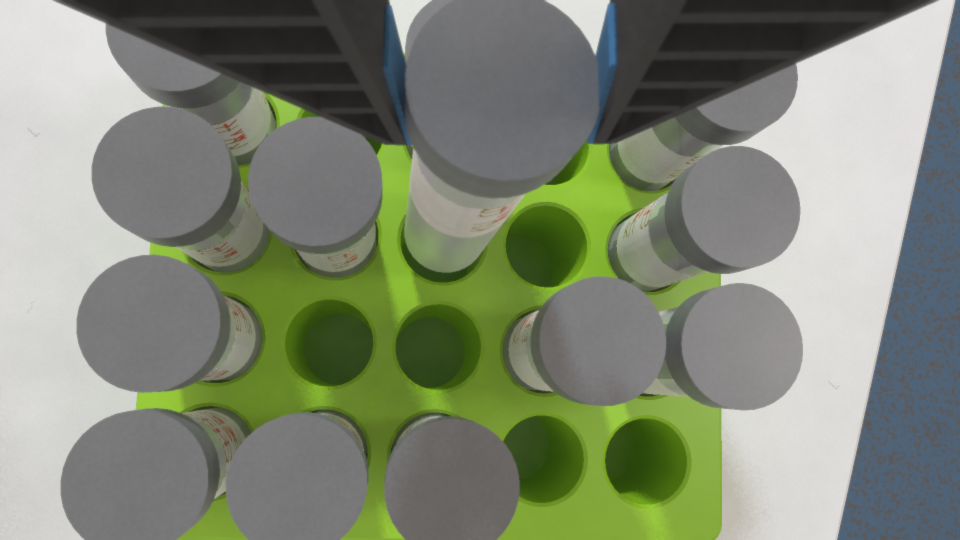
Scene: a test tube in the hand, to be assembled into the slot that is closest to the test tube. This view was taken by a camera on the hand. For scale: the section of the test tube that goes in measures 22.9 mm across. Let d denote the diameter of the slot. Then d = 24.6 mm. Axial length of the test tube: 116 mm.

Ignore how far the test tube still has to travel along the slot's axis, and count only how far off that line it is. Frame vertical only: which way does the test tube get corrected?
Toward the bottom
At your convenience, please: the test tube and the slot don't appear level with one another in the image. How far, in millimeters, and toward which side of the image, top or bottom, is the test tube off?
Toward the top, 0.7 mm
